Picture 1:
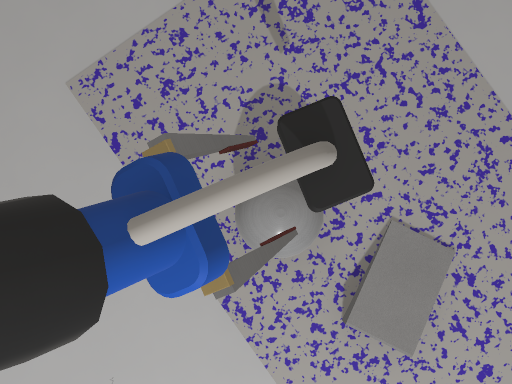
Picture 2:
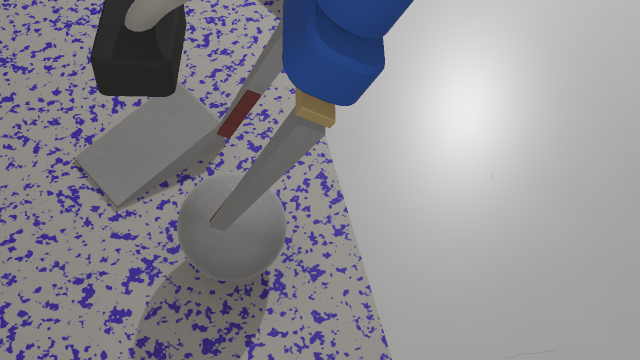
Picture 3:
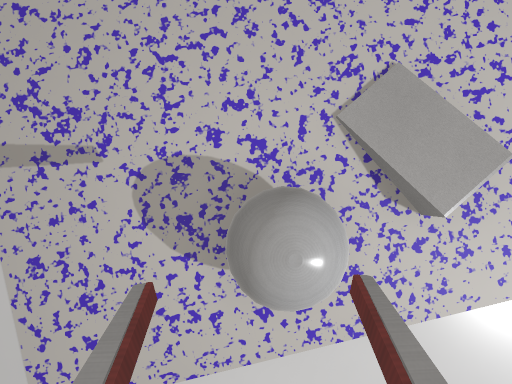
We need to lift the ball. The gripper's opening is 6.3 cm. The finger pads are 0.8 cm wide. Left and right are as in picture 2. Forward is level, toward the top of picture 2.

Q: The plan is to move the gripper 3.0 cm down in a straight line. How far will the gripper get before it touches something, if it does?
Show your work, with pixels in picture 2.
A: Path of the gripper's tip: [219, 178] to [224, 211]
Height above the table: 10.6 cm to 7.5 cm
Nothing is in the way.
Answer: All the way
